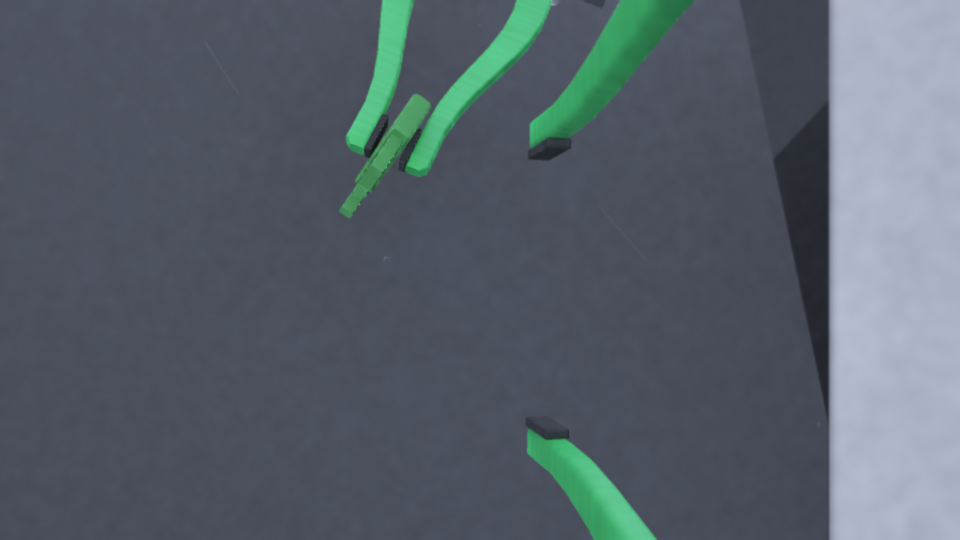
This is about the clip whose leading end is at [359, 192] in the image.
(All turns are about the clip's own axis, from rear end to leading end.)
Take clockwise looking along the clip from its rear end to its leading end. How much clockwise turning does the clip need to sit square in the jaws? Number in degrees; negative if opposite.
18
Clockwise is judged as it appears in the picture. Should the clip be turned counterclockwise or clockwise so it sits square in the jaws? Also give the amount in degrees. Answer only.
18 degrees counterclockwise
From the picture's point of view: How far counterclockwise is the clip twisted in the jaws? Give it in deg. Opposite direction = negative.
-18
